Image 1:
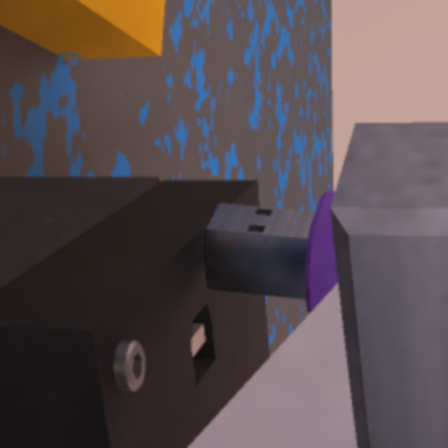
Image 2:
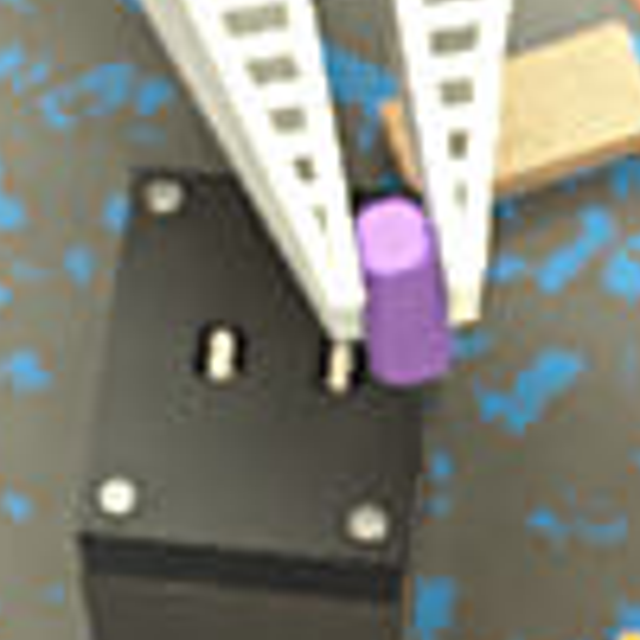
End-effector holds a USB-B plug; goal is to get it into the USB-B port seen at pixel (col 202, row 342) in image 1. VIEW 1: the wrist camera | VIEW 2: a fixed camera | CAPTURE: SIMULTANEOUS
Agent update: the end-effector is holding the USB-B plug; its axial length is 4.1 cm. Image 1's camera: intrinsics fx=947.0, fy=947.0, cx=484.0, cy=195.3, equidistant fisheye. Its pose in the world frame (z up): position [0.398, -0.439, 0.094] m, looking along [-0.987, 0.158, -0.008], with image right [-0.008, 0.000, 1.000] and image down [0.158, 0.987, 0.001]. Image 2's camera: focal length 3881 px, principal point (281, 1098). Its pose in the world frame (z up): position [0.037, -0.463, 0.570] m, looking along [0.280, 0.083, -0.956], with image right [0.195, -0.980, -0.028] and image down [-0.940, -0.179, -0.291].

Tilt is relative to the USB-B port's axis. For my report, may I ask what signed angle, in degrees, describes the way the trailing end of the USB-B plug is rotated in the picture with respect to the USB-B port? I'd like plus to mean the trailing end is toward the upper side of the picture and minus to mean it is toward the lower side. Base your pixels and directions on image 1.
-5°
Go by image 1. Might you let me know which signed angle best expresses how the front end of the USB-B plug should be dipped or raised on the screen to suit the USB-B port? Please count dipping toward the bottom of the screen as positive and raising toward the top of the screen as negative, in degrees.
+5°
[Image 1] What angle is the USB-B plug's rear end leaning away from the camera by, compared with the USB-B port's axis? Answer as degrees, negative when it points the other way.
2
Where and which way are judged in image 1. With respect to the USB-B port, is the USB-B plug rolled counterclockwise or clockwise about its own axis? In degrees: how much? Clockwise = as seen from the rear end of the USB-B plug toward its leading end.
counterclockwise, 17°
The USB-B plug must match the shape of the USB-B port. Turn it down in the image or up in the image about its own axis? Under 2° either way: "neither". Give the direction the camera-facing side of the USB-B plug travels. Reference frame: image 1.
up
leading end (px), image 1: (213, 242)
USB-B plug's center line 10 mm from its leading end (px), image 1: (298, 251)
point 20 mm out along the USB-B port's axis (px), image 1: (373, 346)
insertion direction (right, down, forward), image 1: [-1.00, 0.00, 0.01]
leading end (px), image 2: (416, 379)
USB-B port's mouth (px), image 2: (340, 363)
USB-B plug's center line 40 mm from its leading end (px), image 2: (391, 239)
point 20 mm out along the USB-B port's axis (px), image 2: (338, 296)
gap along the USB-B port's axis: 2 mm
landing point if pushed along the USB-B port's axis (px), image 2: (416, 384)
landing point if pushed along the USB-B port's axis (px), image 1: (199, 242)
